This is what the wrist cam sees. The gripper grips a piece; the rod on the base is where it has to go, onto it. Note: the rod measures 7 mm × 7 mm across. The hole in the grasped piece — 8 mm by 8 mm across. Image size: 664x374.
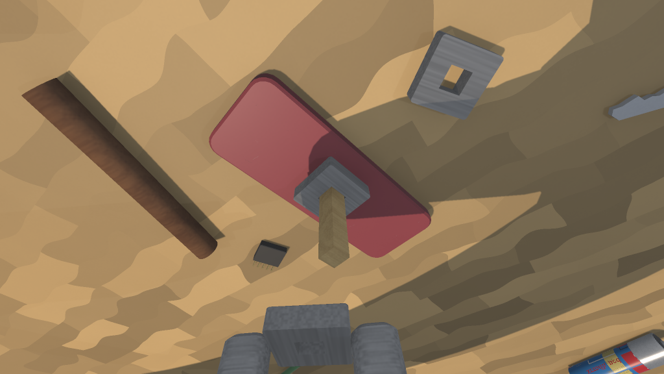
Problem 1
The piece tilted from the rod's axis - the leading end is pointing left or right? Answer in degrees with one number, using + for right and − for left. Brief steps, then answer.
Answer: Leading end at (311, 325)
10 mm back along its center line: (309, 362)
If it were straight, that would be at (310, 361)
The difference has a component of 0.9 px left
At about 3.79 px/mm, that's 0.9 / 3.79 = 0.2 mm
Its tail end leans asin(0.2 / 10) = 1° that way, so its leading end points right
So: 1
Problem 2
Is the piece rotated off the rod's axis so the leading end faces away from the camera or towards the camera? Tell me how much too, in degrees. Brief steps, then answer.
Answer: Leading end at (311, 325)
10 mm back along its center line: (309, 362)
If it were straight, that would be at (310, 361)
The difference has a component of 0.5 px away from the camera
At about 1.72 px/mm, that's 0.5 / 1.72 = 0.3 mm
Its tail end leans asin(0.3 / 10) = 2° that way, so its leading end points towards the camera
So: towards, 2°
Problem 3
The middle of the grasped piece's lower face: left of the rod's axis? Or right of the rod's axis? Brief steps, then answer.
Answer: Leading end at (311, 325), rod at (333, 258)
Gap along the axis ≈ 16.2 mm
Pushed straight on, it lands at (313, 278)
Its miss has a component of 20.4 px left
Scale that way ≈ 3.08 px/mm
Offset = 20.4 / 3.08 = 6.6 mm
So: left
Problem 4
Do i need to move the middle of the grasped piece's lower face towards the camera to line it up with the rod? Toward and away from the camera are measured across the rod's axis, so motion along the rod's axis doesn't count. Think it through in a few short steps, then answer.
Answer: Leading end at (311, 325), rod at (333, 258)
Gap along the axis ≈ 16.2 mm
Pushed straight on, it lands at (313, 278)
Its miss has a component of 20.1 px away from the camera
Scale that way ≈ 1.98 px/mm
Offset = 20.1 / 1.98 = 10.2 mm
So: yes
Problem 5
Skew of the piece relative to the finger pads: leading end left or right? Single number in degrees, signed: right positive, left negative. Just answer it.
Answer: 2
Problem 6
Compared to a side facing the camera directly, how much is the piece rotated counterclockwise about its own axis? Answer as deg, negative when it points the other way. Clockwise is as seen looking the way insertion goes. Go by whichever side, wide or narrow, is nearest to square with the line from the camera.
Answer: 9
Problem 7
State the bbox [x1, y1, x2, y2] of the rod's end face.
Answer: [318, 247, 349, 268]
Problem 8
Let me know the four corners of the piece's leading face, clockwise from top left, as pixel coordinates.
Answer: (265, 306), (348, 302), (351, 341), (281, 344)
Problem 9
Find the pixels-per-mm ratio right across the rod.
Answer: 3.2
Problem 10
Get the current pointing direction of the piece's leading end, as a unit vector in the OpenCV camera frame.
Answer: [0.00, -0.62, 0.78]
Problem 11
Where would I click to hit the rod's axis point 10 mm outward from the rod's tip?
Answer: (334, 285)
